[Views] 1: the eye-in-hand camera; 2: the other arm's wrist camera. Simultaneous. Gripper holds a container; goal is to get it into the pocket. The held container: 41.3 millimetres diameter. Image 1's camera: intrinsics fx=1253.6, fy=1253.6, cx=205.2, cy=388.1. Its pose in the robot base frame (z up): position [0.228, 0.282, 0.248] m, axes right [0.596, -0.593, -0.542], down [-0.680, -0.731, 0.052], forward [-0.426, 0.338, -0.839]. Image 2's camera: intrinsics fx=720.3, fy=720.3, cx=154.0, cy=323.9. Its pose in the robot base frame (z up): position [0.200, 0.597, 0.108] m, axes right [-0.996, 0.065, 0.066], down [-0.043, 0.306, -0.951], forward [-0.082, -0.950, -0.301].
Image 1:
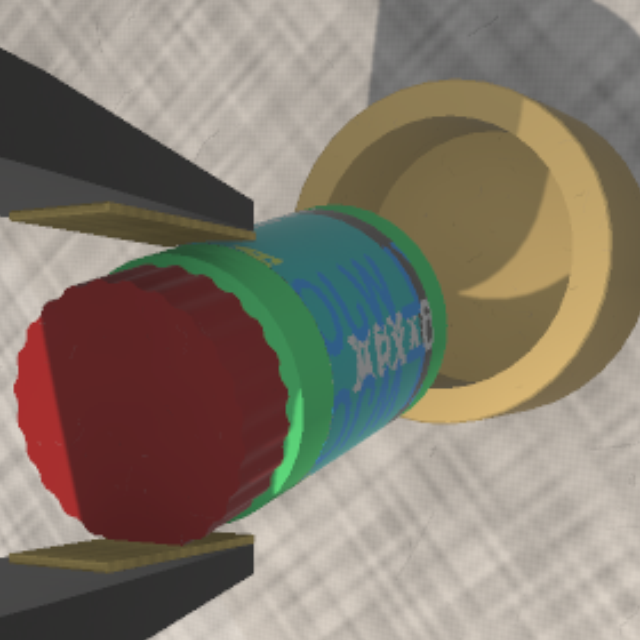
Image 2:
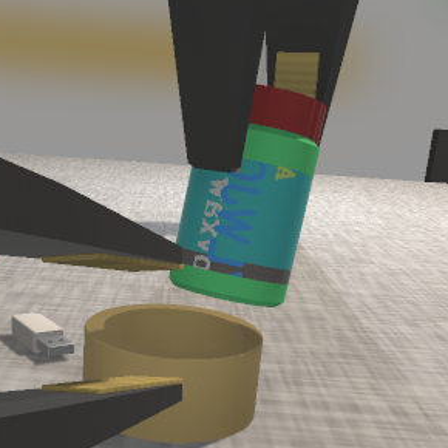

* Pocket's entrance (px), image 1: (437, 253)
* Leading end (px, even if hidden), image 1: (344, 316)
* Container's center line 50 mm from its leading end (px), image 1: (195, 385)
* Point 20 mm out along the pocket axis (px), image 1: (392, 248)
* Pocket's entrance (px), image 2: (173, 328)
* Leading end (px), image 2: (224, 294)
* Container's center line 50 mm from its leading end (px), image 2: (256, 152)
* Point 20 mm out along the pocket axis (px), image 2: (178, 273)
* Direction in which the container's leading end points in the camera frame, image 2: [-0.20, 0.97, 0.15]
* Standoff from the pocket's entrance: 0.0134 m
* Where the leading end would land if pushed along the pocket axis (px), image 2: (221, 330)
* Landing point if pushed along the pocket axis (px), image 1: (376, 316)
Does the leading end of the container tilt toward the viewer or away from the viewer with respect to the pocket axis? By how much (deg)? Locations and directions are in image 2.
Toward, 9.3 degrees
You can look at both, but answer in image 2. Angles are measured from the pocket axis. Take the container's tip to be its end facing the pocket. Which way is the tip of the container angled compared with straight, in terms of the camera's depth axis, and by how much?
Toward the camera, 9.3°
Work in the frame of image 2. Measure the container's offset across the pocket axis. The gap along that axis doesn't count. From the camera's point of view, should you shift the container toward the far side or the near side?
The near side
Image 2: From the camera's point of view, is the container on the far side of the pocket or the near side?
The far side
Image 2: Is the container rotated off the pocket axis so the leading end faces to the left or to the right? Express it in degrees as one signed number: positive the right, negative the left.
-7.2
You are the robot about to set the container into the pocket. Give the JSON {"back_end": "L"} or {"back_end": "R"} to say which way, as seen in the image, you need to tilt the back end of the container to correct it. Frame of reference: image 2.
{"back_end": "L"}
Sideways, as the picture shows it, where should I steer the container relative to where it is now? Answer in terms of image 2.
Further left
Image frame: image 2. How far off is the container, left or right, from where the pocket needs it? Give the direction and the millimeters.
16.9 mm right
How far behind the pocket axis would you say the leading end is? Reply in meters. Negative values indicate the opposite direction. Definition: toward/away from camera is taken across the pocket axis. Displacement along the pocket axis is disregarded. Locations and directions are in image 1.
0.0117
